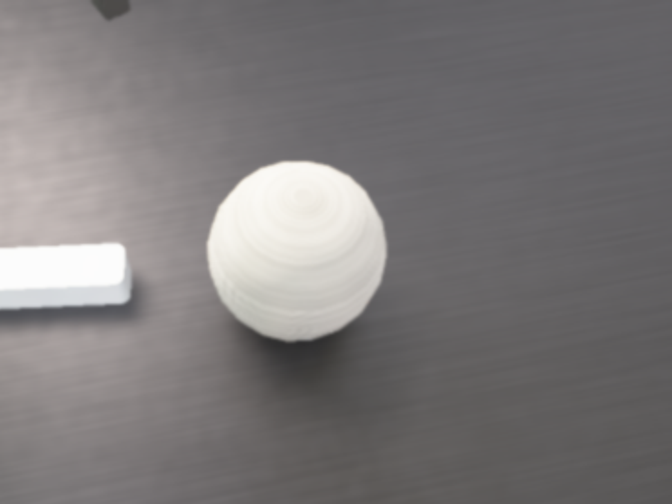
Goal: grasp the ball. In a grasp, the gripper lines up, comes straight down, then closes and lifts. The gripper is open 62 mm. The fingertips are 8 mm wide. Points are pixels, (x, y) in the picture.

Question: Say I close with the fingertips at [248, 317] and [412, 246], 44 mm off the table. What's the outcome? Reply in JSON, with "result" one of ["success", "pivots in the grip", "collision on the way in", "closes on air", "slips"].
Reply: {"result": "slips"}
